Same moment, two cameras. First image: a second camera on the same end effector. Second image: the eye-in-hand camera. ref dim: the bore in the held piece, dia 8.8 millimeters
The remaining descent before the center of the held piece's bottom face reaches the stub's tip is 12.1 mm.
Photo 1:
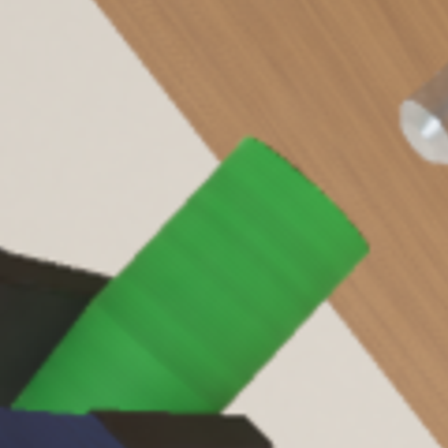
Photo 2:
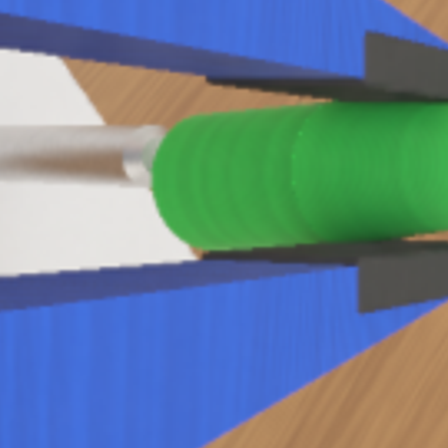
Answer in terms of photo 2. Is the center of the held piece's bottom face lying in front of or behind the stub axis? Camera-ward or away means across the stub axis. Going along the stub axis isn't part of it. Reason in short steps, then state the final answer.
Photo 2: leading end at (208, 181), stub at (160, 156)
Photo 1: leading end at (309, 193), stub at (418, 142)
Let g be the gap along the axis, d the offset away from photo 2's camera, and s the offset downward in photo 2
s ≈ 3.0 mm
In photo 2 it looks 5.3 mm out along the axis: 0.52 g + 0.85 d - 0.01 s = 5.3
In photo 1 it looks 11.5 mm out along the axis: 0.95 g + 0.29 d + 0.1 s = 11.5
Solving: g = 12.1 mm, d = -1.2 mm
So: In front

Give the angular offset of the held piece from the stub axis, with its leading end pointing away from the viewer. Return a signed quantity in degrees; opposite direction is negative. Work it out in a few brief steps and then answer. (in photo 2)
If it were straight, the held piece would be seen about 33° from end-on
It's seen about 41° from end-on
Its back end leans 41 - 33 = 8° away from the viewer, so its leading end points toward the viewer
So: -8

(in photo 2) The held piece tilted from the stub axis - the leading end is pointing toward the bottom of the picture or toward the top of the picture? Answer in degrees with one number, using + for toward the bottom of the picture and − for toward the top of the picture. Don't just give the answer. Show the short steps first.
Leading end at (208, 181)
30 mm back along its center line: (403, 169)
If it were straight, that would be at (376, 188)
The difference has a component of 18.8 px toward the top of the picture
At about 9.18 px/mm, that's 18.8 / 9.18 = 2.0 mm
Its back end leans asin(2.0 / 30) = 4° that way, so its leading end points toward the bottom of the picture
So: 4
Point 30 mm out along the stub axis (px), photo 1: (195, 336)
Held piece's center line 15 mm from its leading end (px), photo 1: (206, 305)
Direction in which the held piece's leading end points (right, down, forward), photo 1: [0.66, -0.74, 0.08]
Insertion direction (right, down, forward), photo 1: [0.72, -0.67, 0.20]
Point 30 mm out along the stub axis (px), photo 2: (313, 159)
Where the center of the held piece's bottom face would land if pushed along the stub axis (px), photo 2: (150, 179)
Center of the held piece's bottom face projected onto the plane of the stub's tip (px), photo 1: (398, 117)
